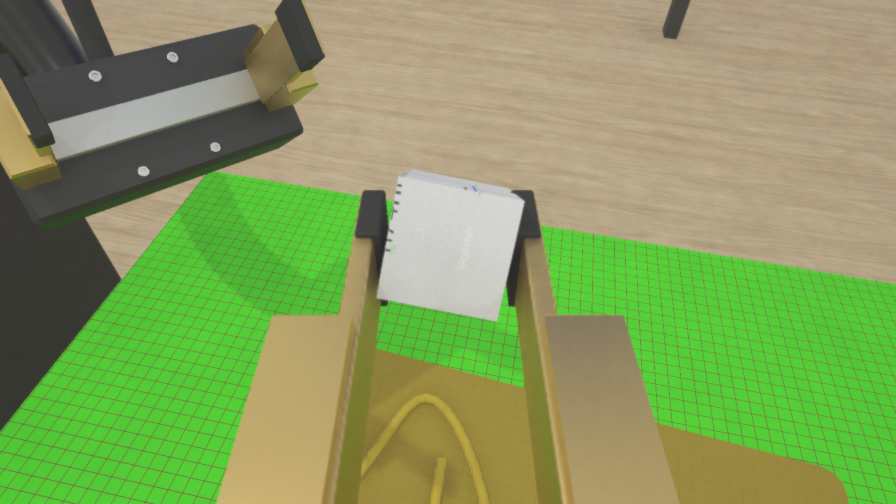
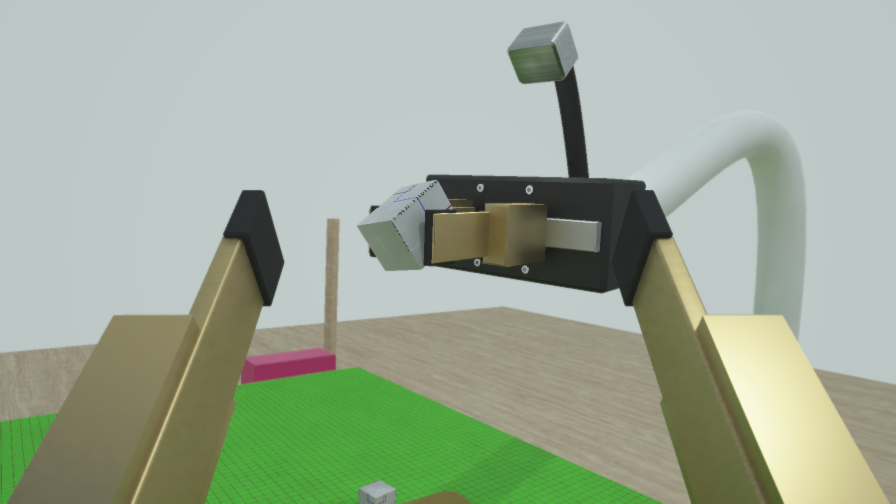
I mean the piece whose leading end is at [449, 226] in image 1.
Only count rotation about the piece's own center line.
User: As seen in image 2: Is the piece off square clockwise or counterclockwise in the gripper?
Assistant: Counterclockwise
